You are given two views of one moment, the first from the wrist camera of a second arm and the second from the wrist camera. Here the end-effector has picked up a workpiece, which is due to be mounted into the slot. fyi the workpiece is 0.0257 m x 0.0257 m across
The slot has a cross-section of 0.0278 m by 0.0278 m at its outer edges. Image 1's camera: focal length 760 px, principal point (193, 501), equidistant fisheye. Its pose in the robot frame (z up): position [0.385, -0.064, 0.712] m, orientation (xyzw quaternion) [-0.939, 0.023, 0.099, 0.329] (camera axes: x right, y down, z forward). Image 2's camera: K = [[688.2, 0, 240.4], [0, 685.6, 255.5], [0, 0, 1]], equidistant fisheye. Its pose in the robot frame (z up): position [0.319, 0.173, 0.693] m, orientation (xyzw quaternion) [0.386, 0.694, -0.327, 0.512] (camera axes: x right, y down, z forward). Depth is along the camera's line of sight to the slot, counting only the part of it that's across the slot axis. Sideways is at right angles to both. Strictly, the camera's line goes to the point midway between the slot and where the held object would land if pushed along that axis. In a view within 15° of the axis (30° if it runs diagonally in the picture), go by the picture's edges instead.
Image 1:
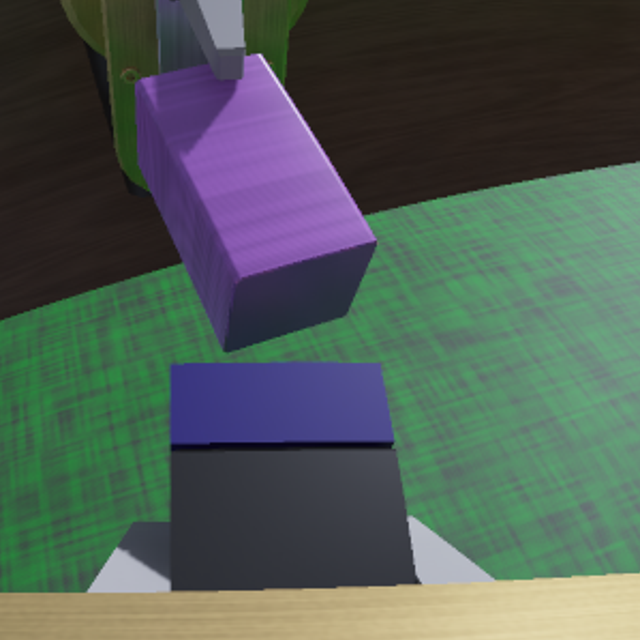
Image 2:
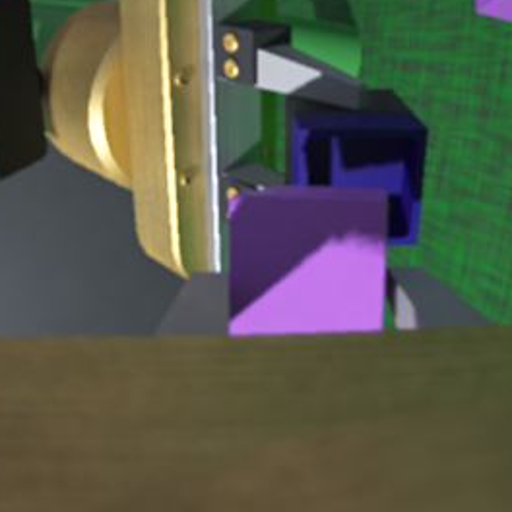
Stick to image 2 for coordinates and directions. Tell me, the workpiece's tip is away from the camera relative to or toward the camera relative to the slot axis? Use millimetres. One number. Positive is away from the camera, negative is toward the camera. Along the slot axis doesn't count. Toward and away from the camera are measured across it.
1.3
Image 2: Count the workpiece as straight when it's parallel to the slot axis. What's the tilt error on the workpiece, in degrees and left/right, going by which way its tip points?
4° right
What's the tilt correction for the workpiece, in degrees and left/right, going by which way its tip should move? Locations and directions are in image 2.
4° left
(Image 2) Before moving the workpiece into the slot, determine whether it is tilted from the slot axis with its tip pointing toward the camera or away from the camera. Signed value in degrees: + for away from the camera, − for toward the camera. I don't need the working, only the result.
24
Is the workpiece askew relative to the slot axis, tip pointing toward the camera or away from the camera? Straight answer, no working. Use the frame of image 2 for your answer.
Away
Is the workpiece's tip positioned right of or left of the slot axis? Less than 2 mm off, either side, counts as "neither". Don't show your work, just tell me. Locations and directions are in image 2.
Left
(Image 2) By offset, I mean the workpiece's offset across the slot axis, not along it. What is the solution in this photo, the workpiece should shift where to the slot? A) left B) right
B
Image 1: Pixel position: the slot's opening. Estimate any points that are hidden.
(268, 422)
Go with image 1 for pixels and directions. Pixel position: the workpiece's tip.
(297, 300)
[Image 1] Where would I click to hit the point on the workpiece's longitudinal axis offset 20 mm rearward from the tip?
(252, 212)
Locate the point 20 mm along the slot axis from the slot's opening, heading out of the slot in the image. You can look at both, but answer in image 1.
(260, 331)
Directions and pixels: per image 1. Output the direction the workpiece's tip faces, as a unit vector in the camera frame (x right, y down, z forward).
[0.36, 0.90, -0.24]
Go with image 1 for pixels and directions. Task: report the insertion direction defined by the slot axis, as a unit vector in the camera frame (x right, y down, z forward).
[0.02, 0.88, -0.47]
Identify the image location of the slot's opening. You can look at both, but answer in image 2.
(361, 189)
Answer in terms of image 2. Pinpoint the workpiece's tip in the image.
(329, 242)
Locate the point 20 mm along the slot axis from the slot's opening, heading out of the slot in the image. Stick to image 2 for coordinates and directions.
(377, 223)
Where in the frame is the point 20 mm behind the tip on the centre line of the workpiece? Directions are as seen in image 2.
(321, 253)
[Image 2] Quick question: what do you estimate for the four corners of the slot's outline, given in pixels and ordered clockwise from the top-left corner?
(308, 137), (419, 137), (409, 237), (305, 240)
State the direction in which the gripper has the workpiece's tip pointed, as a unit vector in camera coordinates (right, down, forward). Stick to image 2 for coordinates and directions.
[0.21, -0.13, 0.97]
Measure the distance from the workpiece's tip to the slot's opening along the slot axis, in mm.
18.1
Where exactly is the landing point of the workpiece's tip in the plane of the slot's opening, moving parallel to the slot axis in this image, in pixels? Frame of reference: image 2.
(319, 210)
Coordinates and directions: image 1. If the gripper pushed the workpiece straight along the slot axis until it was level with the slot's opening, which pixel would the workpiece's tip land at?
(308, 384)
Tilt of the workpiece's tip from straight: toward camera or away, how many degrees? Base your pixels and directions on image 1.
Away, 16°
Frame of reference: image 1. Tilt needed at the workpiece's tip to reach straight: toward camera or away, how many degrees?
Toward, 16°
